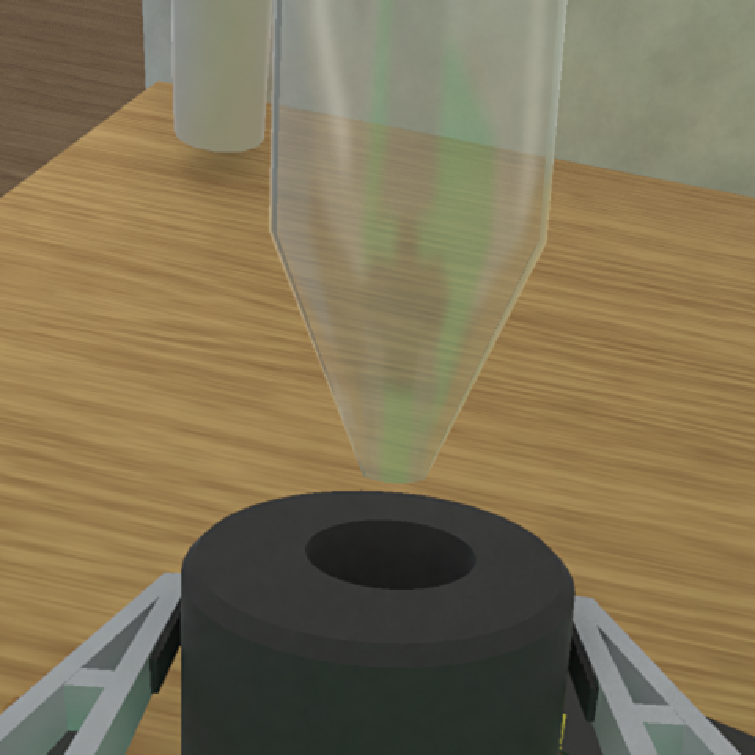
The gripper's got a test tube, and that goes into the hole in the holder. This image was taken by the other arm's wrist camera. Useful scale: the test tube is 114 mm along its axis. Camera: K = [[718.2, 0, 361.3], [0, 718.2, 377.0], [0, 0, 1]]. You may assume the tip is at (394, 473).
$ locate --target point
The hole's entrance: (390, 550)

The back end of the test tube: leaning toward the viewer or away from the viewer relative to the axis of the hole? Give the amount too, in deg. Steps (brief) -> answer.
If it were straight, the test tube would be seen about 73° from end-on
It's seen about 73° from end-on
Its back end leans 73 - 73 = 0°
So: 0°
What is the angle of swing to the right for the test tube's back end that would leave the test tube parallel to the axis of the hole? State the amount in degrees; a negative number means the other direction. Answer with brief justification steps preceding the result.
Tip at (394, 473)
30 mm back along its center line: (410, 162)
If it were straight, that would be at (410, 162)
The difference has a component of 0.0 px to the right
At about 10.79 px/mm, that's 0.0 / 10.79 = 0.0 mm
Its back end leans asin(0.0 / 30) = 0° that way
So: 0
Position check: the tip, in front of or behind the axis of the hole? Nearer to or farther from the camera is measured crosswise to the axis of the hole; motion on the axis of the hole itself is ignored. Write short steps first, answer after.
Tip at (394, 473), hole at (390, 550)
Gap along the axis ≈ 24.2 mm
Pushed straight in, it lands at (382, 694)
Its miss has a component of 138.7 px toward the viewer
Scale that way ≈ 3.67 px/mm
Offset = 138.7 / 3.67 = 37.8 mm
So: in front
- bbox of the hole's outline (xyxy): [305, 519, 476, 589]
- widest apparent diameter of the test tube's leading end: 64 px
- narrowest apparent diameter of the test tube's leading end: 19 px
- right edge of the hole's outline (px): (475, 556)
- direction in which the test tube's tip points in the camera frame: [-0.04, 0.99, 0.17]
